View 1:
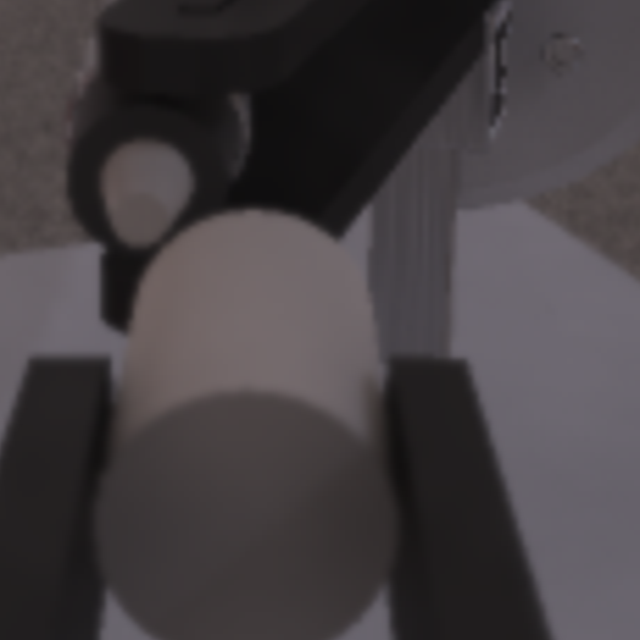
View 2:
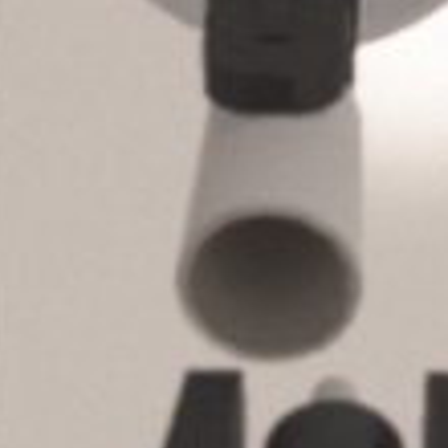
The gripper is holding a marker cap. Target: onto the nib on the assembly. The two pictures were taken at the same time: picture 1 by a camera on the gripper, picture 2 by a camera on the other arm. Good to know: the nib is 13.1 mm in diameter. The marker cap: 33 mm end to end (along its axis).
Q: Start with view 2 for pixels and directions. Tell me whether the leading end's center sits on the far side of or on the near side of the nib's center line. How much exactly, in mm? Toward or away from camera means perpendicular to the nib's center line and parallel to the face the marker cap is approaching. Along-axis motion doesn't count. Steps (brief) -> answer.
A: View 2: leading end at (268, 287), nib at (334, 395)
View 1: leading end at (253, 322), nib at (139, 219)
Let g be the gap along the axis, d the offset away from view 2's camera, and s the offset to the right in view 2
s ≈ -6.1 mm
In view 2 it looks 9.3 mm out along the axis: 0.57 g - 0.82 d - 0.03 s = 9.3
In view 1 it looks 8.9 mm across the axis (right is positive): -0.98 d - 0.22 s = 8.9
Solving: g = 4.9 mm, d = -7.7 mm
So: Near side, 7.7 mm
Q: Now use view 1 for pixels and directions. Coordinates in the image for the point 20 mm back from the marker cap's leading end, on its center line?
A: (249, 435)
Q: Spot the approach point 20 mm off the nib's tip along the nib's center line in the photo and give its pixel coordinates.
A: (121, 317)
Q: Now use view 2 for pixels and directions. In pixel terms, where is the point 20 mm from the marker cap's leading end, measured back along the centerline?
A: (279, 183)
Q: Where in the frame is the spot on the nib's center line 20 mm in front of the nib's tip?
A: (335, 279)
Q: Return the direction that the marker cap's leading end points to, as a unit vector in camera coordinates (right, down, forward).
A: [0.00, 0.50, -0.86]
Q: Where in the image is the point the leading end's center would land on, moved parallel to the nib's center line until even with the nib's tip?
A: (266, 316)
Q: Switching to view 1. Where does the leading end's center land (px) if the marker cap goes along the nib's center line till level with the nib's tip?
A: (254, 298)
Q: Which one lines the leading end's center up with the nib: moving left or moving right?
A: Left
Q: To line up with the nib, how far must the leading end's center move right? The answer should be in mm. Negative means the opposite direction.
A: -8.5
